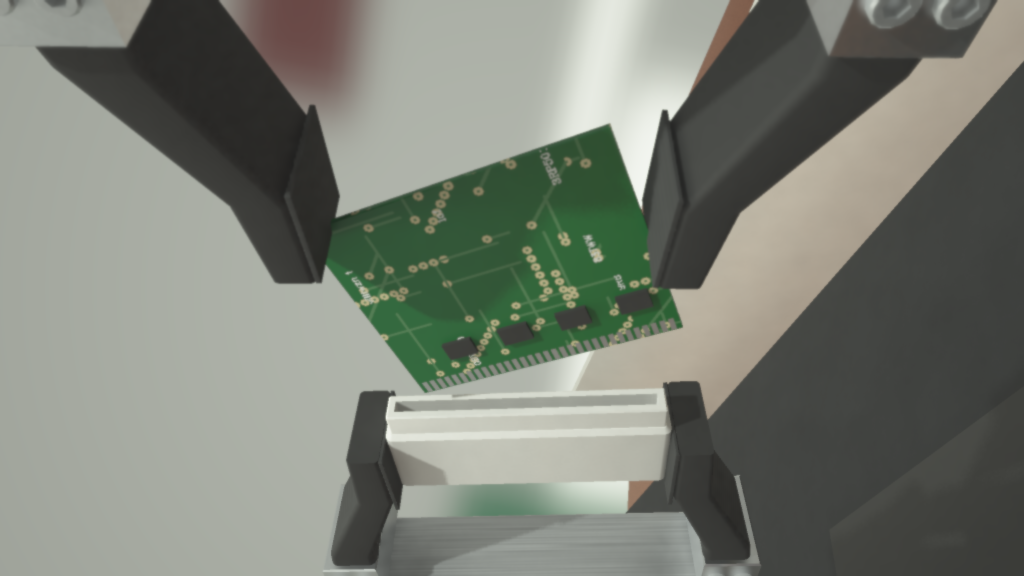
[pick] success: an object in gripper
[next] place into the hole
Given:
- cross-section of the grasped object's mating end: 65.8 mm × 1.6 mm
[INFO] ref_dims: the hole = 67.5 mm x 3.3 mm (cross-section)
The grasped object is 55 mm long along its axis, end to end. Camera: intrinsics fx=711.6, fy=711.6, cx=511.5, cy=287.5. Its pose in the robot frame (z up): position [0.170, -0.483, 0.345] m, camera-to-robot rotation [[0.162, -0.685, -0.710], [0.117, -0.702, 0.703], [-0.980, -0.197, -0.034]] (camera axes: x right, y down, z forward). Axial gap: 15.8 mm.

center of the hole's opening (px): (525, 402)
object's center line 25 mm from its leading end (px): (507, 288)
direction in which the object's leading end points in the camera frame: [0.38, 0.69, 0.62]
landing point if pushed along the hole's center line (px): (549, 399)
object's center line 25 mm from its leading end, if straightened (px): (543, 285)
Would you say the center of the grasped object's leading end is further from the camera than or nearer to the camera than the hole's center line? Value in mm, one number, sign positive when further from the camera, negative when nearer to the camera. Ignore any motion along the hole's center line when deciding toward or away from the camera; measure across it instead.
0.4
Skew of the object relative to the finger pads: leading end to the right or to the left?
right
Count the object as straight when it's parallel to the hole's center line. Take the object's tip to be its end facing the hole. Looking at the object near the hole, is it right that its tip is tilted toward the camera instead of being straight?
Yes
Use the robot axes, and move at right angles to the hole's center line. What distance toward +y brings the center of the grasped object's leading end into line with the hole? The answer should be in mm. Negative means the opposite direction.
-1.4
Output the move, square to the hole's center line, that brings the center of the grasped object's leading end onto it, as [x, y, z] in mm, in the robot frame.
[-1.5, -1.4, 6.0]
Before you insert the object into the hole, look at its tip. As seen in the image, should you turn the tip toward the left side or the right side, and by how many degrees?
The left side, 18 degrees
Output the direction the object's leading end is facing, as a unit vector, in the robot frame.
[-0.85, 0.00, -0.53]
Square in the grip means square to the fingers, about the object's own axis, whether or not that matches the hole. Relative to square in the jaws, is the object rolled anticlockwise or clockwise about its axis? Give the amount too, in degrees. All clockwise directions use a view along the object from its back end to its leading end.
1 deg clockwise
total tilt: 19 deg
